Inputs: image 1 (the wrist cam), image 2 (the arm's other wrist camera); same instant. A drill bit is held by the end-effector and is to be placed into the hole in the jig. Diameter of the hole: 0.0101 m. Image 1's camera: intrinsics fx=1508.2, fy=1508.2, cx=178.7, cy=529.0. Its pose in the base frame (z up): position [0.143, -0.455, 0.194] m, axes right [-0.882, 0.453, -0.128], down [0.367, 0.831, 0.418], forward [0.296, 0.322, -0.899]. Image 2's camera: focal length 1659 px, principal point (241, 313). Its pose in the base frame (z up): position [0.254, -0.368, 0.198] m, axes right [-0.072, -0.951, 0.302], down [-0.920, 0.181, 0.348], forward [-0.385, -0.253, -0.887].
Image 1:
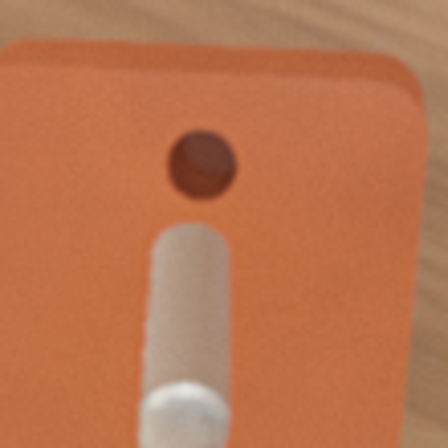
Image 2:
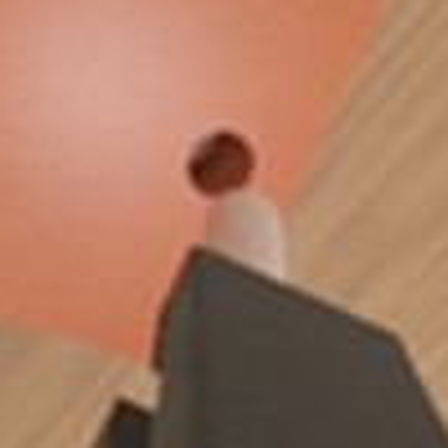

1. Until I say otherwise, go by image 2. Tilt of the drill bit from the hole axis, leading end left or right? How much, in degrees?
right, 18°
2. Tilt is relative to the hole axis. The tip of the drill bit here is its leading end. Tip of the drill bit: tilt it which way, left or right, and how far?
18° to the left
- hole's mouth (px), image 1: (201, 166)
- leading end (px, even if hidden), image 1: (191, 253)
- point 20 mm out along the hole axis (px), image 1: (183, 197)
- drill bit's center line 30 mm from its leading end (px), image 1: (185, 398)
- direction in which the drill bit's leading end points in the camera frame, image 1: [0.03, -0.66, 0.75]
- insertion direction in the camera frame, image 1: [0.13, -0.42, 0.90]
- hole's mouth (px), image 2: (221, 165)
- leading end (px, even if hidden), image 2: (241, 225)
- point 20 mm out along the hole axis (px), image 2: (266, 206)
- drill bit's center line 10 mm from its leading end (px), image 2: (241, 250)
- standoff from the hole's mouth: 27.3 mm
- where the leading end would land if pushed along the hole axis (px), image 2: (182, 166)
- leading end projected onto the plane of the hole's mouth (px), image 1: (214, 204)
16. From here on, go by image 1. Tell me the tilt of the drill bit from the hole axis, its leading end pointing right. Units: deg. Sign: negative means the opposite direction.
-5
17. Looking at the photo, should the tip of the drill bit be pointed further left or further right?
It should be pointed further right.
